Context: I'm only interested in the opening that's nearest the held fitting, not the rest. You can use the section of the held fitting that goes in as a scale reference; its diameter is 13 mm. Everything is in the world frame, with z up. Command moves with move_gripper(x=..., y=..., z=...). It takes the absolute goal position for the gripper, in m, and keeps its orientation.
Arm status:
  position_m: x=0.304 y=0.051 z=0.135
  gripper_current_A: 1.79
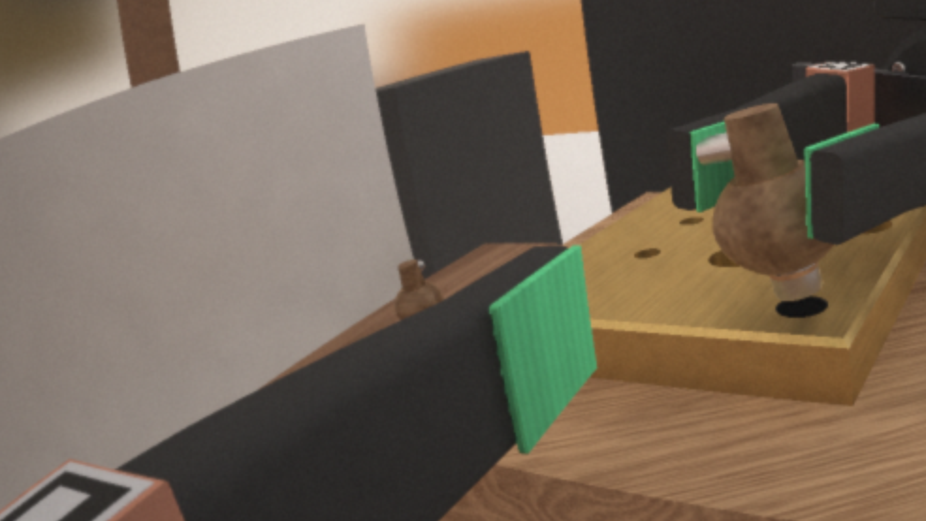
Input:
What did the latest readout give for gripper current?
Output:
1.79 A

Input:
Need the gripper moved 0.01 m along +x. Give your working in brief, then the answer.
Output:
Now at x=0.304 y=0.051 z=0.135
Move by x=0.010 y=0.000 z=0.000
x: 0.304 + 0.010 = 0.314
y: 0.051 + 0.000 = 0.051
z: 0.135 + 0.000 = 0.135
Final answer: move_gripper(x=0.314, y=0.051, z=0.135)

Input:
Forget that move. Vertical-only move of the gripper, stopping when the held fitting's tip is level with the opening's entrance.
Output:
move_gripper(x=0.304, y=0.051, z=0.129)
